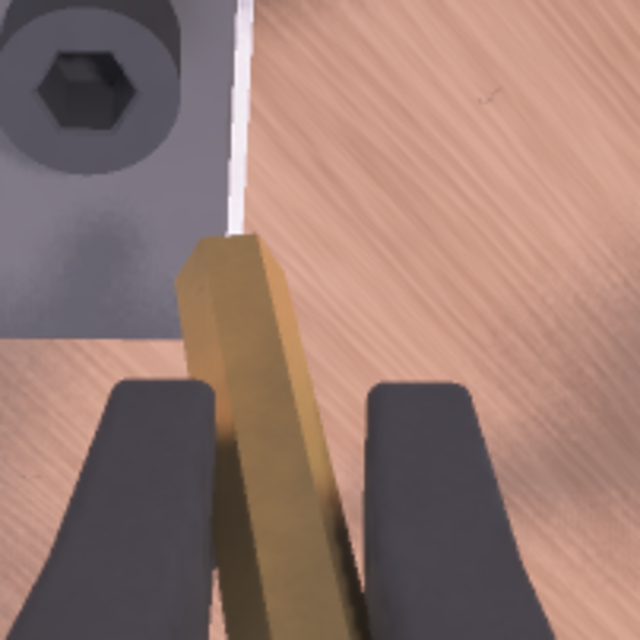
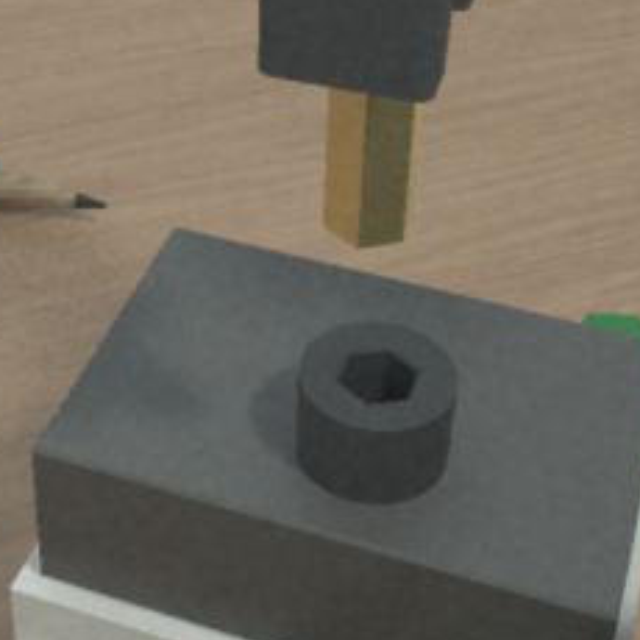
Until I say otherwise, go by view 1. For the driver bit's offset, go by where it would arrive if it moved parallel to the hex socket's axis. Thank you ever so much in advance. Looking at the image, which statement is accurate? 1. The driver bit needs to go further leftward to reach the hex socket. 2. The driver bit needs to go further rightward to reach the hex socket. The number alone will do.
1
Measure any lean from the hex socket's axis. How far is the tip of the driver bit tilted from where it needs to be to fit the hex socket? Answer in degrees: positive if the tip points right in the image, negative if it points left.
-5°
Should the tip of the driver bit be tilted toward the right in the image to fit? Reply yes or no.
yes
